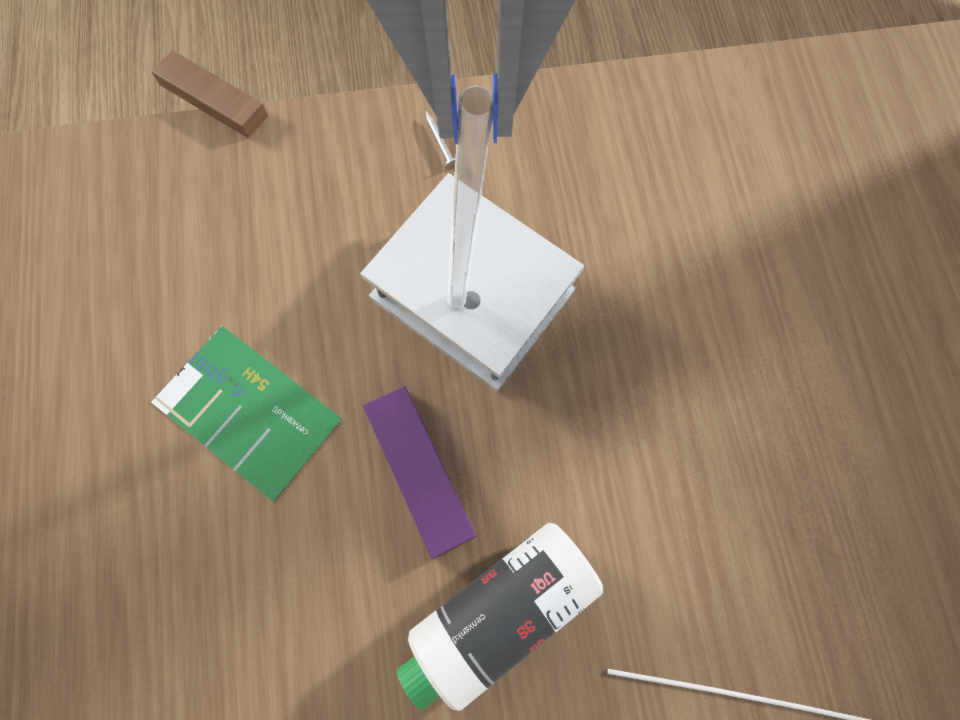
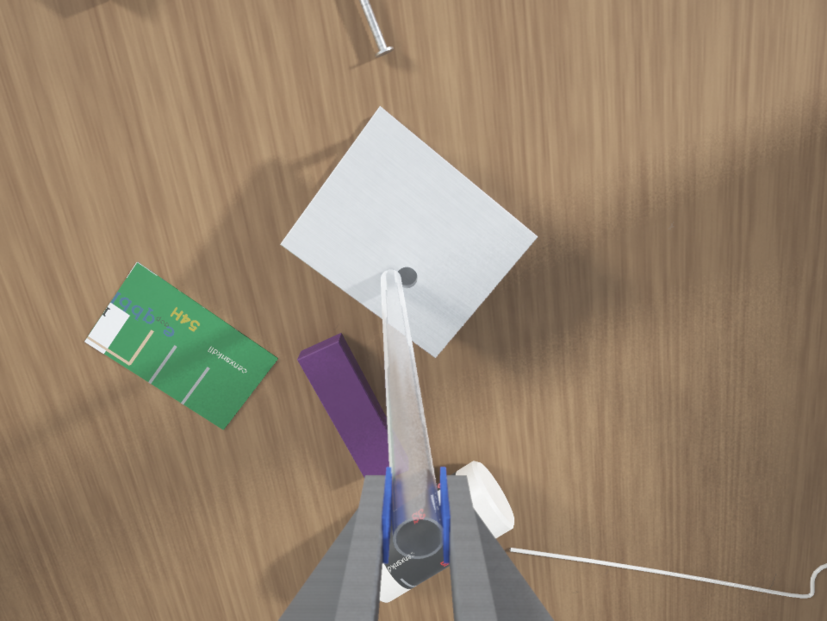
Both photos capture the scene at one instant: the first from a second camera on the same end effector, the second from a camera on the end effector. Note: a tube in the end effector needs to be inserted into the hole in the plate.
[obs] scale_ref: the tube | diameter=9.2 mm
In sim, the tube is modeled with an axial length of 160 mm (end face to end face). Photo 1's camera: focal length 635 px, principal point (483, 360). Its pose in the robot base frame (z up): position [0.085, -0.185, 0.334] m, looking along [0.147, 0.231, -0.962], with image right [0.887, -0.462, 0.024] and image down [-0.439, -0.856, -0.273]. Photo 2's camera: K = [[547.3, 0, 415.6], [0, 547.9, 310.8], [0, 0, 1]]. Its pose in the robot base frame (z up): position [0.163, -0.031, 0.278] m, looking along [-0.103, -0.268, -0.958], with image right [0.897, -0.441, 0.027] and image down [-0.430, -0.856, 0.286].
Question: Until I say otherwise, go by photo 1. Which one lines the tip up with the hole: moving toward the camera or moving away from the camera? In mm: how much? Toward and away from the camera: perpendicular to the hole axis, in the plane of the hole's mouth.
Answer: away, 0.4 mm
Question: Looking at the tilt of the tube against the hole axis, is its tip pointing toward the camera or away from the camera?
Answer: away
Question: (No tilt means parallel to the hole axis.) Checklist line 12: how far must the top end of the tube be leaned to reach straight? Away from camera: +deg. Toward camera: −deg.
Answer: 3°
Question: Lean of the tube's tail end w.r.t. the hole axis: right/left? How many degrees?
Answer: right, 3°
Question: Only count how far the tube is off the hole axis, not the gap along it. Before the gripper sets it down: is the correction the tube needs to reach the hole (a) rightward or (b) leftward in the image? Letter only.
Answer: a
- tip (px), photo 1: (456, 299)
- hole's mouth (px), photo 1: (471, 300)
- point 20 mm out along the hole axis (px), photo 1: (471, 284)
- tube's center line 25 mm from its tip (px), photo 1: (458, 282)
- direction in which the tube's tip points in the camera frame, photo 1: [-0.07, 0.22, 0.97]
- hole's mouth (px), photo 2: (406, 277)
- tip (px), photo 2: (390, 279)
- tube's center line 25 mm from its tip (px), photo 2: (392, 296)
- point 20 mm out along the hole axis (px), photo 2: (407, 288)
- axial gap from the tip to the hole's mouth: 1.6 mm
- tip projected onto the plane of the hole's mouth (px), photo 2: (390, 278)
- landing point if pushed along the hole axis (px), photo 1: (456, 301)
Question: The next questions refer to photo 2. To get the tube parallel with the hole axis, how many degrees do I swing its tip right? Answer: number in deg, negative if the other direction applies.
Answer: 3
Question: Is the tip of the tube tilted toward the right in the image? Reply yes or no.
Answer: no
